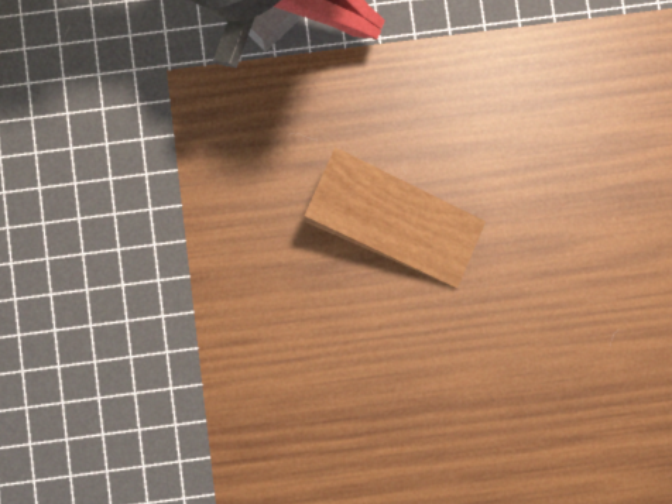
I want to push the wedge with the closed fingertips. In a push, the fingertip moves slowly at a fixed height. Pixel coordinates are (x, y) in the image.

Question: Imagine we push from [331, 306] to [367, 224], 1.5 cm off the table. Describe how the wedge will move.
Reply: It slides along with almost no turn.

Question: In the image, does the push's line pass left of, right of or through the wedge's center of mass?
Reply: Through it

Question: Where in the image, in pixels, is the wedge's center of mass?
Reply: [374, 210]

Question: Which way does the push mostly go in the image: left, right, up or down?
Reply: up
